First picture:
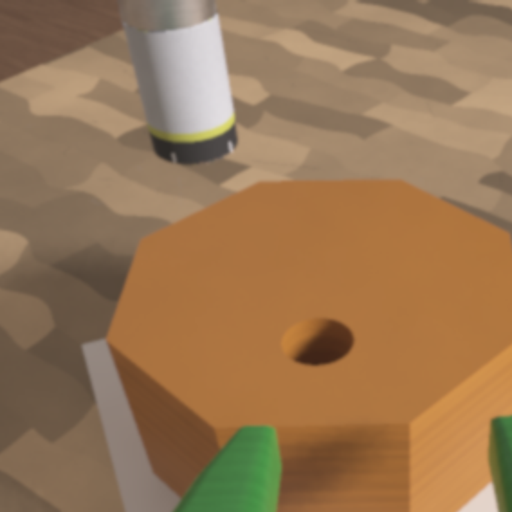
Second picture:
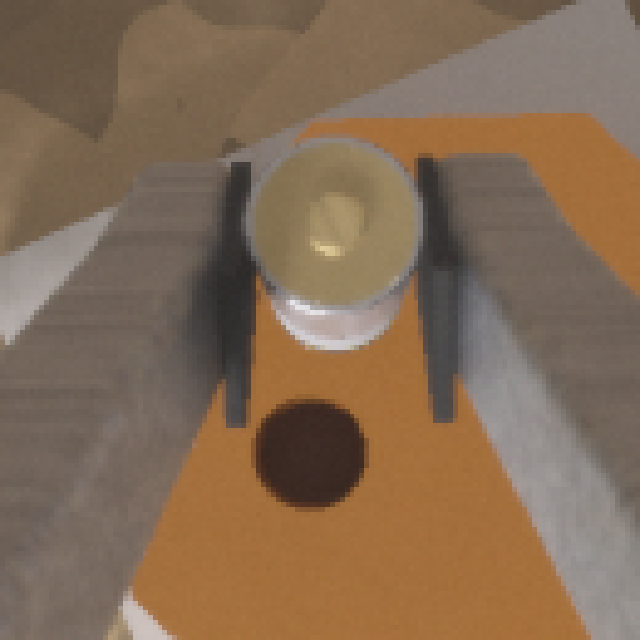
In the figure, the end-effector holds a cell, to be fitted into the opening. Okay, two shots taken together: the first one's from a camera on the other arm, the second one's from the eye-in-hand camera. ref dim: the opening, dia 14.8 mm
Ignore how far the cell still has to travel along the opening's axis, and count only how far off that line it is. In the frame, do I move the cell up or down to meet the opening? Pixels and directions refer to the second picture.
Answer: down
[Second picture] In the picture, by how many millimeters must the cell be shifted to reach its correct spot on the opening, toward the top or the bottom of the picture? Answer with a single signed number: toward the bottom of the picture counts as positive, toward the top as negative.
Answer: +18 mm
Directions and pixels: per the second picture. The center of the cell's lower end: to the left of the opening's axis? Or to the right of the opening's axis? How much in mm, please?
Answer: 4 mm right
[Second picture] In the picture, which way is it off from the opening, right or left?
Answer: right
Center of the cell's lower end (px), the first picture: [196, 145]
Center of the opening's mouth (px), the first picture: [318, 341]
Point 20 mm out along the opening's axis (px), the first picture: [309, 260]
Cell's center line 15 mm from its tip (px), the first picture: [178, 57]
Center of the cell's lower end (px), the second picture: [336, 285]
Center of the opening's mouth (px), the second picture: [310, 453]
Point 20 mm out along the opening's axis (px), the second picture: [306, 452]
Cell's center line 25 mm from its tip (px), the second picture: [335, 259]
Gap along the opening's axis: 41 mm
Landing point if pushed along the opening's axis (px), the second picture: [339, 316]
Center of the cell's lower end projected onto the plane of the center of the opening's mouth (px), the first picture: [234, 329]
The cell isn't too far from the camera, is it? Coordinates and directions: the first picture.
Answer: Yes, it is.
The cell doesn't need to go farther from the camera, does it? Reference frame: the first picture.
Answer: No, it doesn't.
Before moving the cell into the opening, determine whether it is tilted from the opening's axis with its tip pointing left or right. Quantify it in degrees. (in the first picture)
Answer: 0.1 degrees left
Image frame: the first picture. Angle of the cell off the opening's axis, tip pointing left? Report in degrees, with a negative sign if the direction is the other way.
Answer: 0.1
